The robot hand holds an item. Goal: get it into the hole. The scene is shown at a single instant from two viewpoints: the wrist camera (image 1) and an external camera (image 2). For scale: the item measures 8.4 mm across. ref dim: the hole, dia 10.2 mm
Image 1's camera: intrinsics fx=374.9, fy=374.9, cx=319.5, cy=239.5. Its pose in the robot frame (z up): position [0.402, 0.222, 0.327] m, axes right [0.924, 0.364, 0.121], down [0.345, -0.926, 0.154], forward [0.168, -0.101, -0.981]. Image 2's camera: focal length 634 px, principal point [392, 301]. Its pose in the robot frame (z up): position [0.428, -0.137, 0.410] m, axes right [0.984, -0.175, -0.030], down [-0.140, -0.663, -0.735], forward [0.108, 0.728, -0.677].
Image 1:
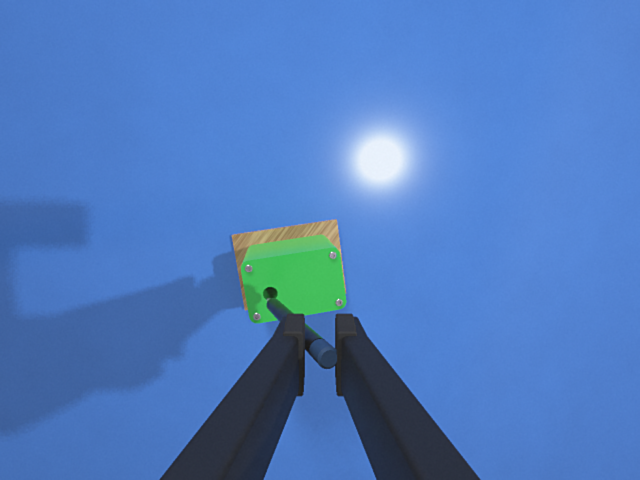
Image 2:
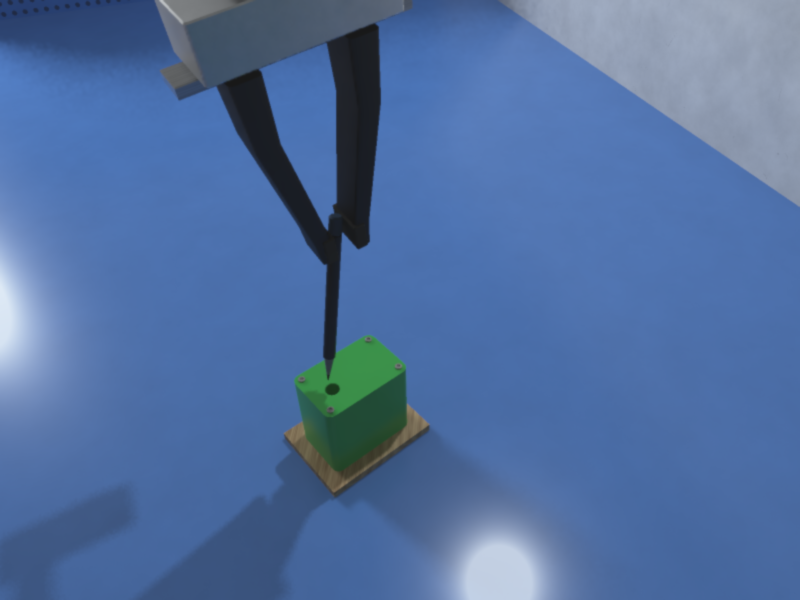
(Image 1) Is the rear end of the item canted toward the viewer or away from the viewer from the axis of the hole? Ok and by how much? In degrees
Toward, 7°

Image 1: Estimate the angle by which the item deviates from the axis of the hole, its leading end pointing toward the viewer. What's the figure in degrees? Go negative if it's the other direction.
-7

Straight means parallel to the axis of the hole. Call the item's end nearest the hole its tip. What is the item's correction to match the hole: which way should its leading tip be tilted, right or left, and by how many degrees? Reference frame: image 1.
Right, 12 degrees

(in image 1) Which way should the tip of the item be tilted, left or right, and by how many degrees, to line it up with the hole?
Right, 12 degrees
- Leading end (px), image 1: [267, 298]
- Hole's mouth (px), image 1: [270, 294]
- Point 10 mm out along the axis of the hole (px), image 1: [270, 298]
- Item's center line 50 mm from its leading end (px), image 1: [284, 315]
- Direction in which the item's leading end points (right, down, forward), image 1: [-0.32, -0.03, 0.95]
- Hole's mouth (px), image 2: [332, 389]
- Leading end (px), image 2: [328, 379]
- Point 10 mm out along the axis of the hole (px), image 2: [331, 379]
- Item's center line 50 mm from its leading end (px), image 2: [331, 317]
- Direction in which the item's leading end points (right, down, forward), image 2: [-0.09, 0.86, 0.51]
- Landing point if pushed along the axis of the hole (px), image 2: [329, 390]
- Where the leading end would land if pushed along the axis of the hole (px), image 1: [267, 294]
